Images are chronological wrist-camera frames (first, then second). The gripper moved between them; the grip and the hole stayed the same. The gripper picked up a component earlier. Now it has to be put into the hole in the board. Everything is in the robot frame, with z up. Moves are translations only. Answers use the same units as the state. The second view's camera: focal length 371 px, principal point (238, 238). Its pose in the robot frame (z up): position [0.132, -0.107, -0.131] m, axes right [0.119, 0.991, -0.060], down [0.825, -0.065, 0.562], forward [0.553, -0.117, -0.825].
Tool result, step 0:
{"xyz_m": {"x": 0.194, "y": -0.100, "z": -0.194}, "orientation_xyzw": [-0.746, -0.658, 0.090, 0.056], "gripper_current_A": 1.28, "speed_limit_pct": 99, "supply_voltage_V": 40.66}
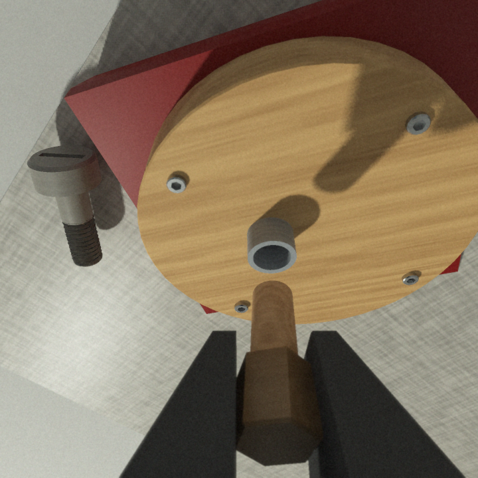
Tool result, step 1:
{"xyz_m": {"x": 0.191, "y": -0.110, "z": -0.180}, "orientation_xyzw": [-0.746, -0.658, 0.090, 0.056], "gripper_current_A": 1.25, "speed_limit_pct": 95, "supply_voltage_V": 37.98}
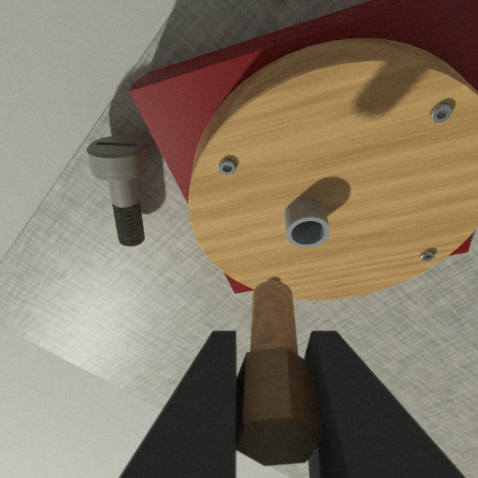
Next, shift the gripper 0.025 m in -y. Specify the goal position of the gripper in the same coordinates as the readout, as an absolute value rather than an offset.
{"x": 0.191, "y": -0.135, "z": -0.180}
